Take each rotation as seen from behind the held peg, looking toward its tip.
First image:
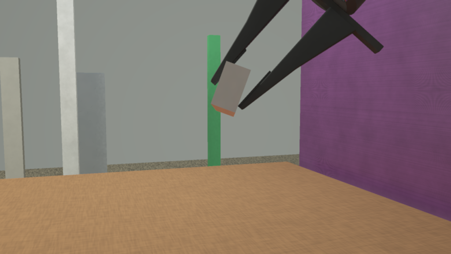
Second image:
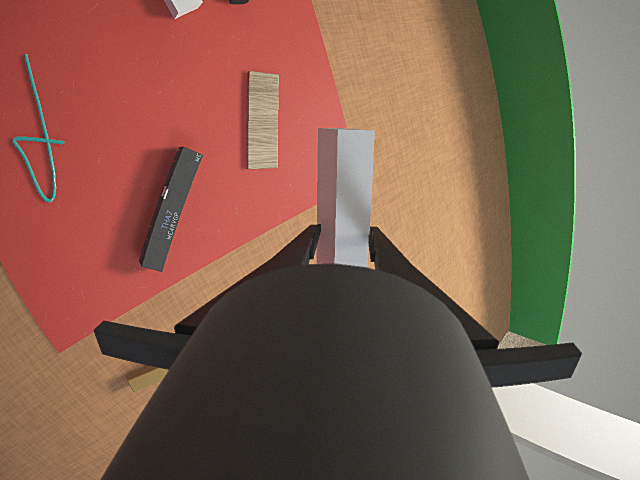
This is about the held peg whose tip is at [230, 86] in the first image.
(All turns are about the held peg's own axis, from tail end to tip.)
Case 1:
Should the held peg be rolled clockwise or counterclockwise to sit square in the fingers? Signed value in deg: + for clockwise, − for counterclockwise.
-22
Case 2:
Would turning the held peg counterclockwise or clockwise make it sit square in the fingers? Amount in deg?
22° counterclockwise
